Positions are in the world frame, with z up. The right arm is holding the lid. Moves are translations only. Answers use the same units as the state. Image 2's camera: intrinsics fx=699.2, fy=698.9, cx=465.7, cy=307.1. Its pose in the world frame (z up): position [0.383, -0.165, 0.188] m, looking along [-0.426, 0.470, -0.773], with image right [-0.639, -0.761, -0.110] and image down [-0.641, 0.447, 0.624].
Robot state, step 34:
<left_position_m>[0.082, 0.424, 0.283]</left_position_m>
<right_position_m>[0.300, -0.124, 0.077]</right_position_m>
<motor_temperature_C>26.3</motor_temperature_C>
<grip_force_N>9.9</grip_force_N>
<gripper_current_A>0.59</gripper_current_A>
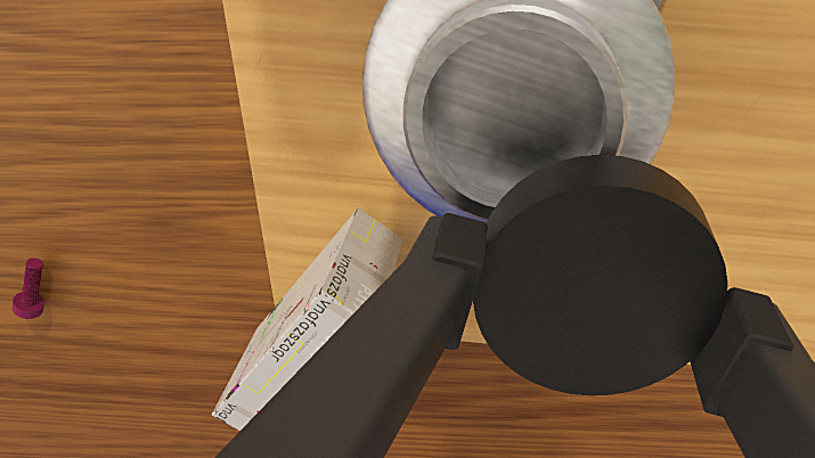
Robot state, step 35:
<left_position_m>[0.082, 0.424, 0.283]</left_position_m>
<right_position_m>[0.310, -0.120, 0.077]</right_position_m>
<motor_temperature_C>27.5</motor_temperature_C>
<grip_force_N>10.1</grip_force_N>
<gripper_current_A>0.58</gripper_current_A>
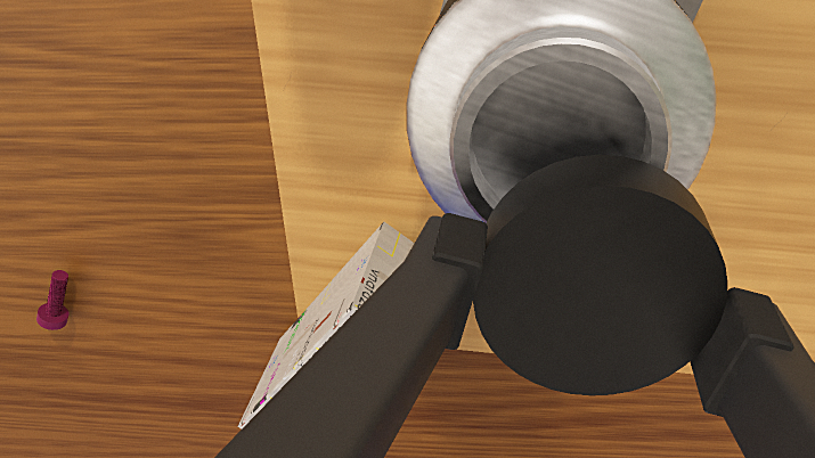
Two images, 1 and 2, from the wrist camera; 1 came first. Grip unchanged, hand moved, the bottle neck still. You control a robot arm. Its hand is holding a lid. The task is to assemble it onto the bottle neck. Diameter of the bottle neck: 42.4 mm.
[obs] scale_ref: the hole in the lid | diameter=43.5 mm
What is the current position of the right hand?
[0.310, -0.120, 0.077]
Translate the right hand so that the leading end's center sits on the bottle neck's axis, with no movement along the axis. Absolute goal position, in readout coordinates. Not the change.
[0.333, -0.128, 0.075]
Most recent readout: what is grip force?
10.1 N
